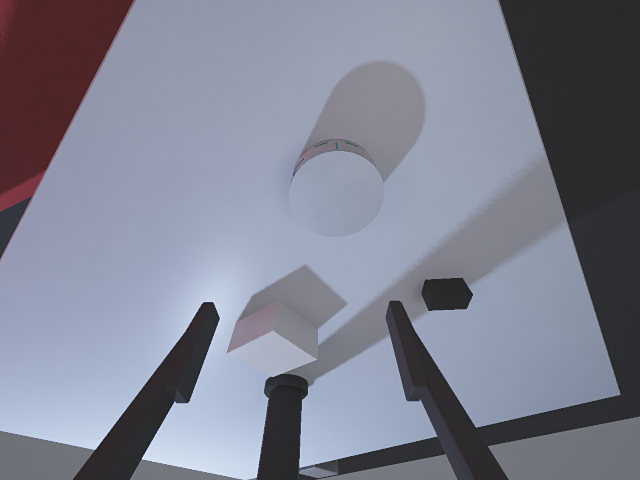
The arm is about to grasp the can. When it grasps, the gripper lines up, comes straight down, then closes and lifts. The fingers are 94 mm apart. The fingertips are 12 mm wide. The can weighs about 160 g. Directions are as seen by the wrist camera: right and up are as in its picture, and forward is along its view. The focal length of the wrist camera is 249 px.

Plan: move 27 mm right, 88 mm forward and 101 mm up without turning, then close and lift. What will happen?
It's held firmly, and lifts cleanly.

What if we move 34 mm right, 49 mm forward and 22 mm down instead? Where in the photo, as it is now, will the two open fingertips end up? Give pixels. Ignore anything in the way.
(289, 321) and (414, 320)

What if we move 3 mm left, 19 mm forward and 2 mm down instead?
(224, 304) and (373, 303)
